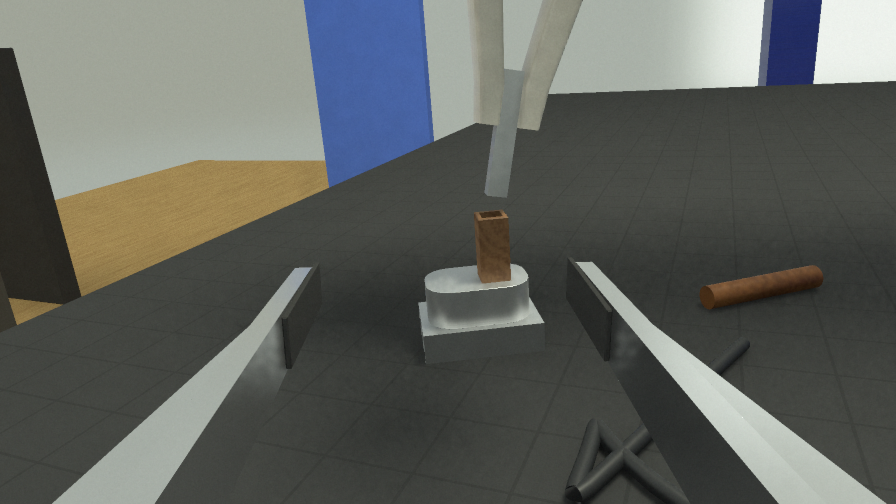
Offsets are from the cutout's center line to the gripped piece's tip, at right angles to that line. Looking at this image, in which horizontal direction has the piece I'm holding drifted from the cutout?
To the right.

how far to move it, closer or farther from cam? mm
closer, 4.9 mm

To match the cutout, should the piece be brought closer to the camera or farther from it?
Closer

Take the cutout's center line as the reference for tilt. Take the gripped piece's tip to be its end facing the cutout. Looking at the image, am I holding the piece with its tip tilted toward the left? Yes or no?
Yes

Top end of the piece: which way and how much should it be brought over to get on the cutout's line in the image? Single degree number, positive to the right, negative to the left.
-10.8°

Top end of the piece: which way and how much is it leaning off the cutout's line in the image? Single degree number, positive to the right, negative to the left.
10.8°

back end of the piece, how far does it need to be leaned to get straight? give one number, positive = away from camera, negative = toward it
-6.3°

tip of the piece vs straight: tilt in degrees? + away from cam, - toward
-6.3°
